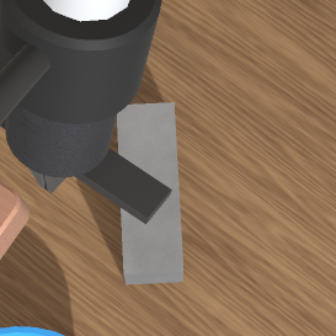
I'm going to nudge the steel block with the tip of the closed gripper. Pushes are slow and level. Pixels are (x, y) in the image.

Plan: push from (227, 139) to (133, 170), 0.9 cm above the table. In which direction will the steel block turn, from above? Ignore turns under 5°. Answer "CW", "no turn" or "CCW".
CCW
